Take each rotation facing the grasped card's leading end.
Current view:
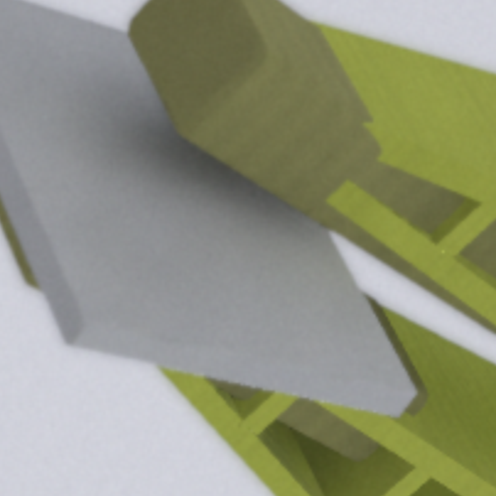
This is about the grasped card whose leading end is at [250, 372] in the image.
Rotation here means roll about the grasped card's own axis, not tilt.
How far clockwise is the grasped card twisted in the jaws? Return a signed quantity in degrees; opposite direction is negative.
-15
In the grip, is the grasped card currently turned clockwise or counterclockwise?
Counterclockwise
